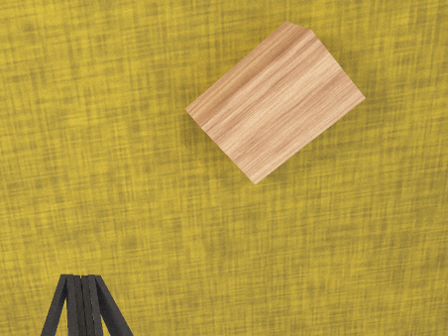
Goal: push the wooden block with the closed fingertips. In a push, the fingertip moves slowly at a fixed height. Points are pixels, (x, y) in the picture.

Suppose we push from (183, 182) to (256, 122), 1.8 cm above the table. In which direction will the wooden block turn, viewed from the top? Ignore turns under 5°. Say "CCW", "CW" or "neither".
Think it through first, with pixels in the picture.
In the picture, it goes mostly right.
The center of mass is at (270, 104). Projected to the push's height, it's at (274, 106).
The push's line passes through the center of mass.
Pushing right, through the center of mass, slides it with almost no turn.
Answer: neither
